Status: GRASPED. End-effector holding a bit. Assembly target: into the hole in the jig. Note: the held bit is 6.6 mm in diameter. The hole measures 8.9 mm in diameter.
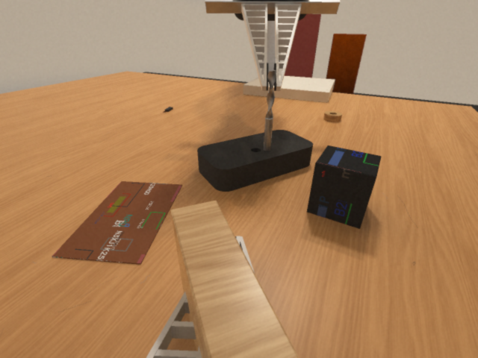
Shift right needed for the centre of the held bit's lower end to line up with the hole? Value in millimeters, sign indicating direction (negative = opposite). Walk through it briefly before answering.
Bottom at (267, 150), hole at (255, 150)
Gap along the axis ≈ 0.3 mm
Pushed straight in, it lands at (267, 150)
Its miss has a component of 11.1 px right
Scale that way ≈ 1.11 px/mm
Offset = 11.1 / 1.11 = 10.0 mm
Answer: -10.0

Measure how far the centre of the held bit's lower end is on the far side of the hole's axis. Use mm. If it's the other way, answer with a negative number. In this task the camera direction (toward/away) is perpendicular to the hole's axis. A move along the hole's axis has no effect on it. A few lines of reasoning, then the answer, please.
Bottom at (267, 150), hole at (255, 150)
Gap along the axis ≈ 0.3 mm
Pushed straight in, it lands at (267, 150)
Its miss has a component of 0.1 px to the near side
Scale that way ≈ 0.46 px/mm
Offset = 0.1 / 0.46 = 0.2 mm
Answer: -0.2
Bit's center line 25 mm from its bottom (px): (268, 123)
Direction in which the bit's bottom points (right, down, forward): [-0.01, 0.86, 0.51]
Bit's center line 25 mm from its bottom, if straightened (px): (268, 123)
